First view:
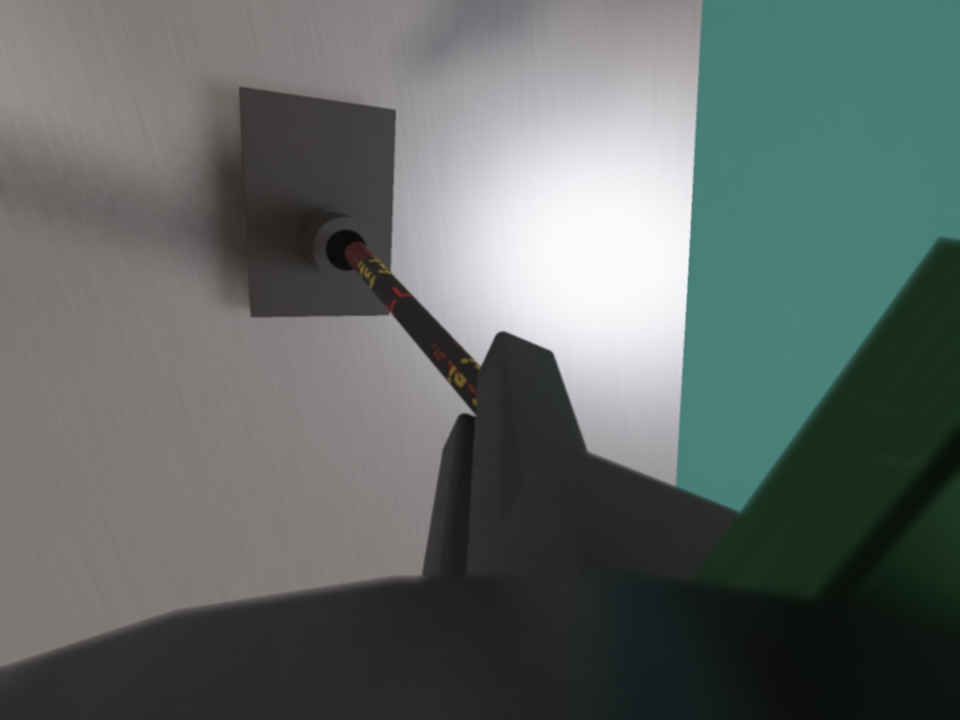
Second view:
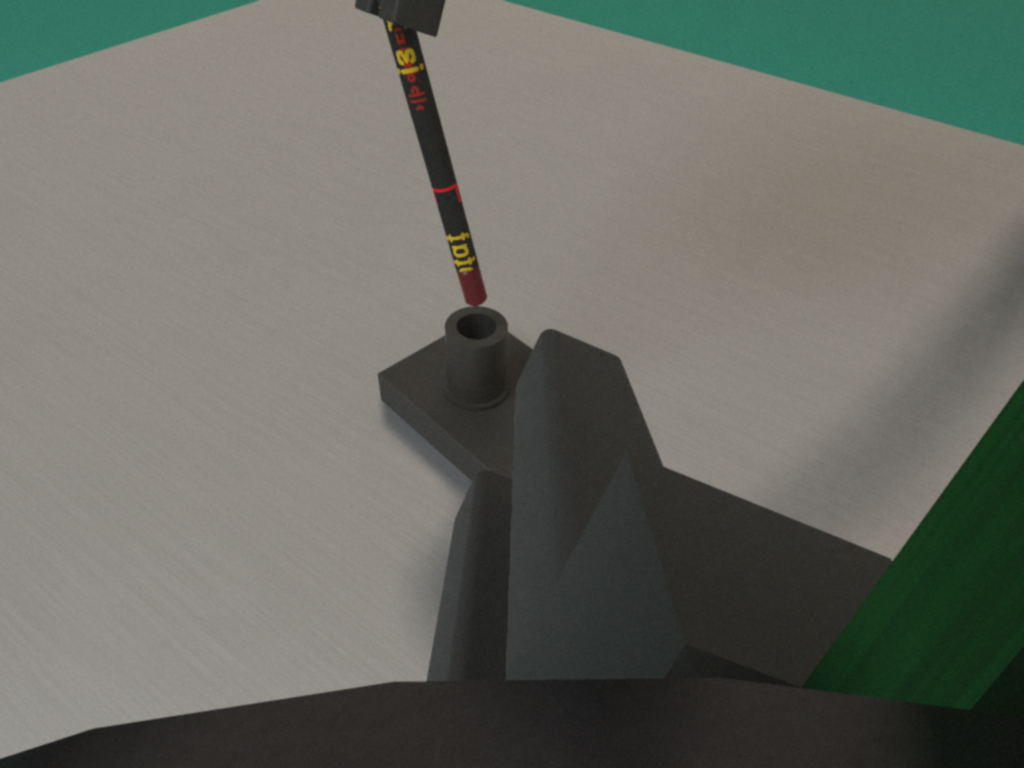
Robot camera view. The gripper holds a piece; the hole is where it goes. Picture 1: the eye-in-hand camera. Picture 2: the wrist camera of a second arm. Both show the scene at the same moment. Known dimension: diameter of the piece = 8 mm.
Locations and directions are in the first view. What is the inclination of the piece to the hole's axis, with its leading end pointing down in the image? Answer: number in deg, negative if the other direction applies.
-13
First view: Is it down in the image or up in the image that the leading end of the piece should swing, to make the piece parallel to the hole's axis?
down
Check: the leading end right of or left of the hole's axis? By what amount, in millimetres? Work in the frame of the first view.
right, 0.8 mm
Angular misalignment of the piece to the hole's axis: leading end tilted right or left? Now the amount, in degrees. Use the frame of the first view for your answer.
left, 6°
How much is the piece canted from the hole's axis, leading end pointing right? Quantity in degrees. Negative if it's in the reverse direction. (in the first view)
-6
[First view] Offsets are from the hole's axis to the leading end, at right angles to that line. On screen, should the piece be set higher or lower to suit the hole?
lower
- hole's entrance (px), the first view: (346, 250)
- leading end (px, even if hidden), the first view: (355, 252)
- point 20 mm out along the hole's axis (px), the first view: (357, 258)
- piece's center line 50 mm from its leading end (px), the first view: (412, 316)
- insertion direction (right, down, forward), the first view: [-0.40, -0.30, 0.86]
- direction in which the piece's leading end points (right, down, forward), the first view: [-0.48, -0.49, 0.73]
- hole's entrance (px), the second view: (476, 326)
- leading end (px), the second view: (476, 301)
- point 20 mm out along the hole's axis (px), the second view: (476, 282)
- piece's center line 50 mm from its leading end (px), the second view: (439, 168)
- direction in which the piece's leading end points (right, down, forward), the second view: [0.20, 0.74, 0.64]
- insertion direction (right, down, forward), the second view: [-0.04, 0.71, 0.71]
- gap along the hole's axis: 12.6 mm
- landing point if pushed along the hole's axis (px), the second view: (476, 328)
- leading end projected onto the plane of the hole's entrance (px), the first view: (348, 247)
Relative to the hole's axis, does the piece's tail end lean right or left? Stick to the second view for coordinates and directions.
left
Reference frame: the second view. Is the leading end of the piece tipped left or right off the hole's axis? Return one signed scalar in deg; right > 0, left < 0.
13
